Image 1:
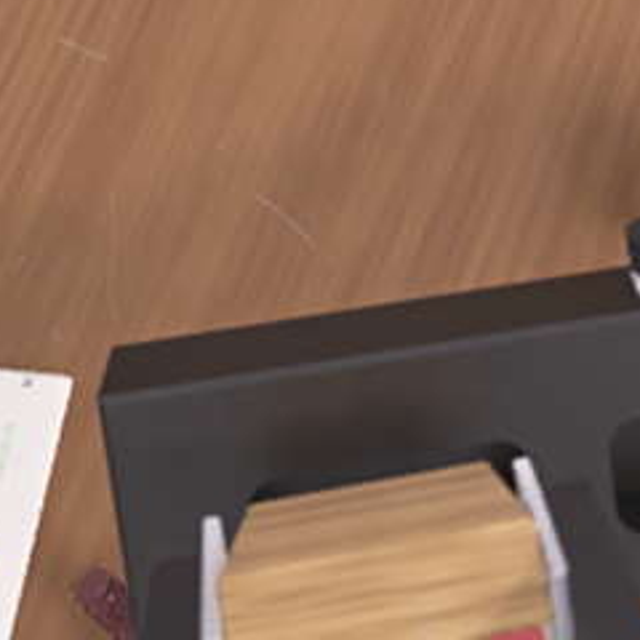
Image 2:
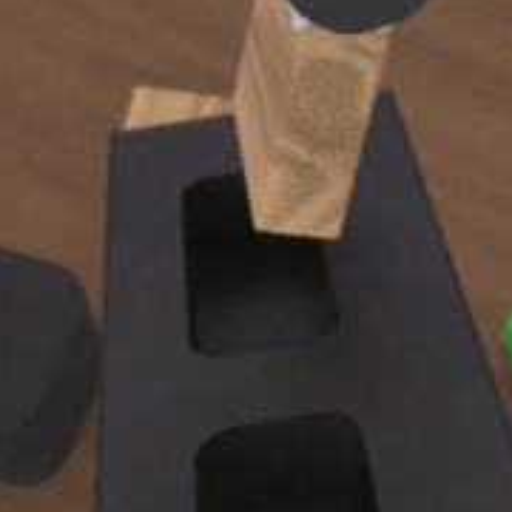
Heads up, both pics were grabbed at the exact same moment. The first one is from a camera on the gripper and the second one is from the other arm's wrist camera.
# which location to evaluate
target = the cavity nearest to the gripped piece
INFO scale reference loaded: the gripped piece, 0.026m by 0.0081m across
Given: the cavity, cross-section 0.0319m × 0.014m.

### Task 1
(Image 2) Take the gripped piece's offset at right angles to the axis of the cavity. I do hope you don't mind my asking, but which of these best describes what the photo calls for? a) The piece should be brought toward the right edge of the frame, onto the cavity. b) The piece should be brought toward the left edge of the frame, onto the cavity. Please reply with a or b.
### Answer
b
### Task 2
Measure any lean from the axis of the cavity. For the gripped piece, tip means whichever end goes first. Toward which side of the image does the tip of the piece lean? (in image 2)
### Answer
Left
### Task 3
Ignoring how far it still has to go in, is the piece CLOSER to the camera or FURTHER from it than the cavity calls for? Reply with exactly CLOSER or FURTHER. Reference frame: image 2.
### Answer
FURTHER
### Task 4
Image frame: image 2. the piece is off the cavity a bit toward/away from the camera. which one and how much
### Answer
away, 2.4 mm
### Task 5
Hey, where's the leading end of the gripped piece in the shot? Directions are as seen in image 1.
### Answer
[374, 523]
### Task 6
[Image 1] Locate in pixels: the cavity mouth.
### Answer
[394, 518]
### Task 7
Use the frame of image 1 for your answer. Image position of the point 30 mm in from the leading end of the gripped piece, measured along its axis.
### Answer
[382, 584]
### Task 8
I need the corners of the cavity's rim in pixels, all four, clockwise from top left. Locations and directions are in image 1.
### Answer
[244, 483], [526, 436], [540, 552], [262, 600]
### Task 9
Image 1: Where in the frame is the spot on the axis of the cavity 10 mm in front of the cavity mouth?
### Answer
[404, 565]
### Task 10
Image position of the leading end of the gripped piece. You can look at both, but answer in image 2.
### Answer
[281, 166]
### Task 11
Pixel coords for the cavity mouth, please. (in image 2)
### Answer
[253, 252]
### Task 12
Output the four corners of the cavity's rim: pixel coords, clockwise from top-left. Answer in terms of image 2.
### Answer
[180, 181], [305, 161], [343, 338], [189, 364]
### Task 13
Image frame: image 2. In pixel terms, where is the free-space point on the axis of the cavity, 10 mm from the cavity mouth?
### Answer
[240, 166]
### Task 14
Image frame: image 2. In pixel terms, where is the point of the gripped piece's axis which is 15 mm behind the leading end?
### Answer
[313, 30]
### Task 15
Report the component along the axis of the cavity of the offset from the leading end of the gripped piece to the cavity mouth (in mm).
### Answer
7.9 mm
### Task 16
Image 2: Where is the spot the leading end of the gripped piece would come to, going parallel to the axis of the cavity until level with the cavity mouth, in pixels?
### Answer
[291, 232]
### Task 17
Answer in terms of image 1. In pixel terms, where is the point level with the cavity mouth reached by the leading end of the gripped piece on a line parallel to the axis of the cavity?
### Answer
[369, 487]
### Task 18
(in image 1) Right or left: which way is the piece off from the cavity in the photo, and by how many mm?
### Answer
Left, 2.2 mm
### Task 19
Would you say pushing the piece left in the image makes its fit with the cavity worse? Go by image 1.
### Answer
Yes
